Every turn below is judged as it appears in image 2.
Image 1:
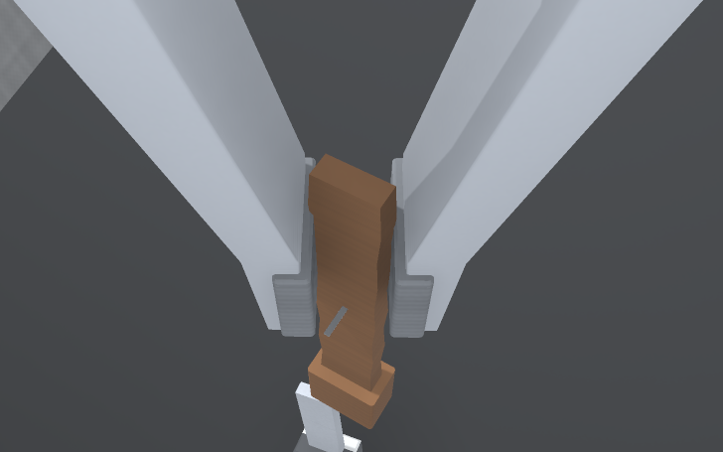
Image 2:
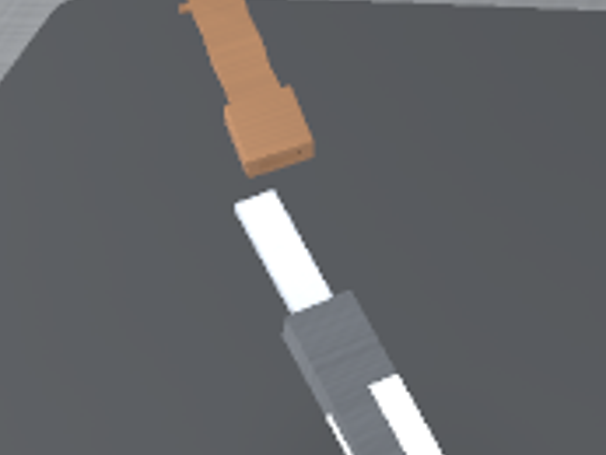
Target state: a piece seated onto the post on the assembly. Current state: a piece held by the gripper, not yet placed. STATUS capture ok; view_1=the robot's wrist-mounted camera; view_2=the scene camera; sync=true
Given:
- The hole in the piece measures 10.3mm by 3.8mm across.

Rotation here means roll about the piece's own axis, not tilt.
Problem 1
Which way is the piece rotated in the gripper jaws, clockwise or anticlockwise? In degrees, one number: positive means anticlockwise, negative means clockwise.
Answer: +30
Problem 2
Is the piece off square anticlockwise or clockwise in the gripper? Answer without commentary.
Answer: Anticlockwise
